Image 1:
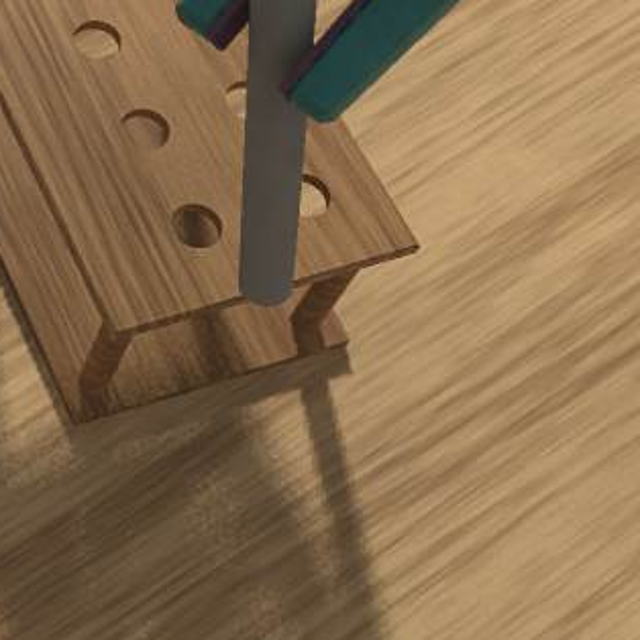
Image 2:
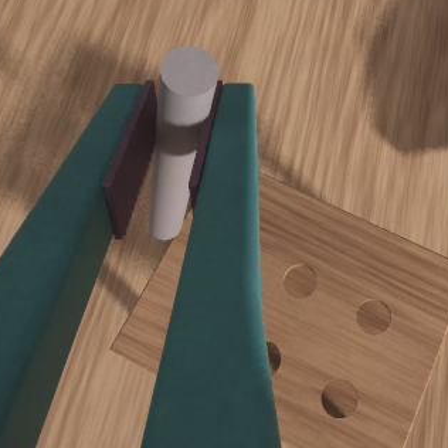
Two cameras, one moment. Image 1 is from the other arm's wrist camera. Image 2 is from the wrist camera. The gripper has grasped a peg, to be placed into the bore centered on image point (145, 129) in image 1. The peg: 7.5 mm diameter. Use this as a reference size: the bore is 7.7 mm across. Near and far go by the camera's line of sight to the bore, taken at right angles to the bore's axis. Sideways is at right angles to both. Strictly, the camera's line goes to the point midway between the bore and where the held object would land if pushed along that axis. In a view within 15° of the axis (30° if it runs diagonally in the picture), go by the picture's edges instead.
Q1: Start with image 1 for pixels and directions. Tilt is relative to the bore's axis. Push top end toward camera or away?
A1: toward

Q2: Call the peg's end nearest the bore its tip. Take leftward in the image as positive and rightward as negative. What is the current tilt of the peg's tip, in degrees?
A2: -14°

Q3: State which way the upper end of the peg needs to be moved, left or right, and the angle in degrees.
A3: Right, 14 degrees

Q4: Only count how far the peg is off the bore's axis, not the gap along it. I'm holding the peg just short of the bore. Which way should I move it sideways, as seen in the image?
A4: Left.

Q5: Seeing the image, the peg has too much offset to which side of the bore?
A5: The right

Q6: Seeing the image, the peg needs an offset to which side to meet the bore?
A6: The left

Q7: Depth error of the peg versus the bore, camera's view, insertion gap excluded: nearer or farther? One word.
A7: nearer

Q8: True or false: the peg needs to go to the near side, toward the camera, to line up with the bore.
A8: False
